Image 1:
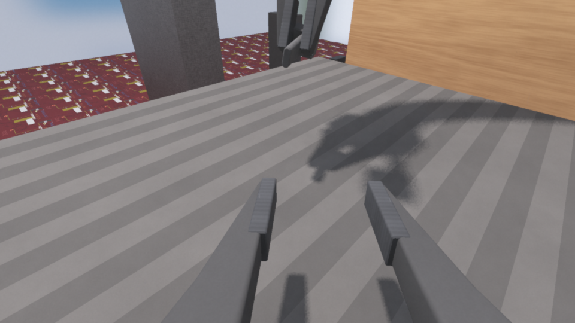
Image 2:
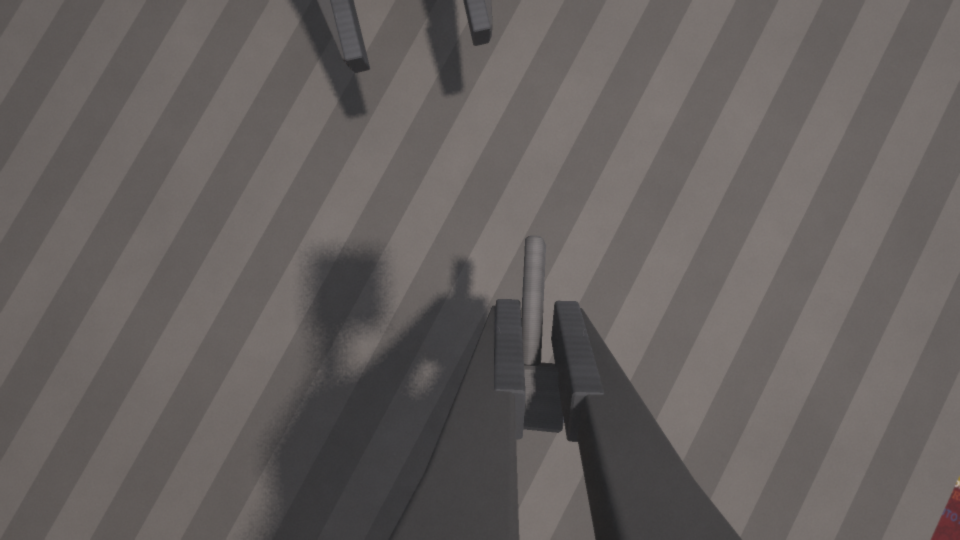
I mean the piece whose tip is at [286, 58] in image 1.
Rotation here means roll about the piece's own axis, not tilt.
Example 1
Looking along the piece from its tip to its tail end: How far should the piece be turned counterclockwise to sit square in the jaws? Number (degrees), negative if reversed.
10
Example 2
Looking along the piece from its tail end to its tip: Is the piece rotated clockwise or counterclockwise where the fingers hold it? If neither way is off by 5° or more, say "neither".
Counterclockwise
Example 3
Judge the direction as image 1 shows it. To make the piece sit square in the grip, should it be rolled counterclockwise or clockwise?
Counterclockwise
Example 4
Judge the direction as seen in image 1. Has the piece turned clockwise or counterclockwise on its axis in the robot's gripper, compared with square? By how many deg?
10° clockwise
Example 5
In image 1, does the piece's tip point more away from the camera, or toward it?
Toward
